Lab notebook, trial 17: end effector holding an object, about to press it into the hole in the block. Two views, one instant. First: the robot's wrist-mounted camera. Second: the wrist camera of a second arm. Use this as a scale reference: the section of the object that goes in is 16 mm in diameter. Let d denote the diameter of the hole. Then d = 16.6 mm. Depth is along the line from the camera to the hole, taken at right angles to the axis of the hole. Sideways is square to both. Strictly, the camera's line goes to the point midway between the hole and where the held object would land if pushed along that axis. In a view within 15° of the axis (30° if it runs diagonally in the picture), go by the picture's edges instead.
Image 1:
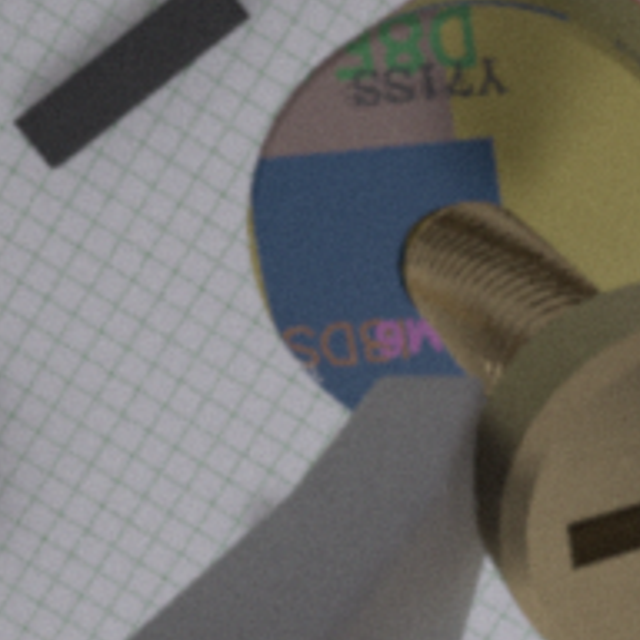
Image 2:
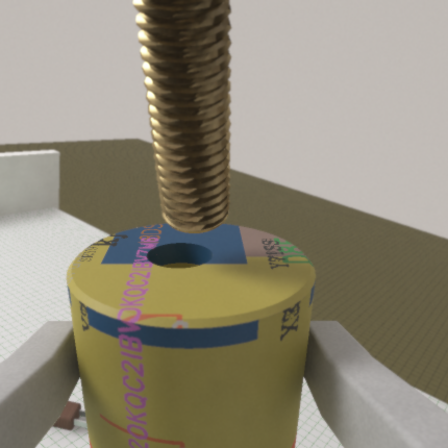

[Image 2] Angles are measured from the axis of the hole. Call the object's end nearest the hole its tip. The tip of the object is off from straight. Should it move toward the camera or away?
toward
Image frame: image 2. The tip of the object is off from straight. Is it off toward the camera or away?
away
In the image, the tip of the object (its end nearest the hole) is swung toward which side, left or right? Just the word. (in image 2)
right
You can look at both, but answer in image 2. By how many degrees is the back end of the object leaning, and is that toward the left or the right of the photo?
3°, toward the left.
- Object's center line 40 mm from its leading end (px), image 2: [184, 28]
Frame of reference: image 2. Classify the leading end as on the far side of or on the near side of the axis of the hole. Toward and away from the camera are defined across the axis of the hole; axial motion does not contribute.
Near side
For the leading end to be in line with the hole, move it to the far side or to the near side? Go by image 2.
Far side
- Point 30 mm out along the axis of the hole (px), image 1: [419, 355]
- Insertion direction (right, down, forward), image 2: [0.00, 0.90, 0.43]
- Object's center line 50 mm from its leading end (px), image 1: [622, 428]
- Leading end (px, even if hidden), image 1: [469, 263]
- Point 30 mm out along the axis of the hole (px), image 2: [177, 129]
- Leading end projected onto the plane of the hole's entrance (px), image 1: [484, 233]
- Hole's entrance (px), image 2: [179, 254]
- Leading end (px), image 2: [195, 212]
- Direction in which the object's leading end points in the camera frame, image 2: [0.04, 0.65, 0.76]
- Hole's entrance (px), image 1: [463, 267]
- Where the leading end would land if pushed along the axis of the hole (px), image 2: [196, 259]
